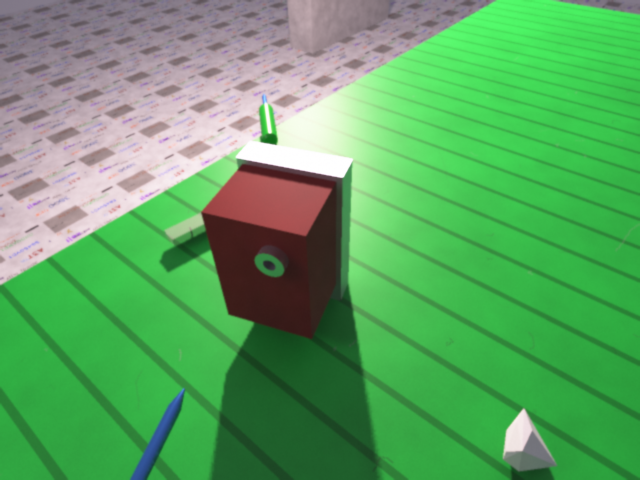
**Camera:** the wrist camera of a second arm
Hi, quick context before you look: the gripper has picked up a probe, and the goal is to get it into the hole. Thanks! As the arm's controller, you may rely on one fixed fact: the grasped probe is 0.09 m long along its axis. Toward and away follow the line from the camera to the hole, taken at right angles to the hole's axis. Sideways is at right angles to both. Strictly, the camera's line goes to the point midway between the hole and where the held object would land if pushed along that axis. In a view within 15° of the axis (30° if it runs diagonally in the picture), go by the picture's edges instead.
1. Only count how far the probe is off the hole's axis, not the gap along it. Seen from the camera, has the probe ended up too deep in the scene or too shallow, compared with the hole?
Too deep
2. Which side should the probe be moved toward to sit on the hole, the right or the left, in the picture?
right
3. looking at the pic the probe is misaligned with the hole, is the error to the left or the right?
to the left
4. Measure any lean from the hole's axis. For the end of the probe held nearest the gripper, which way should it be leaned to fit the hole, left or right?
left
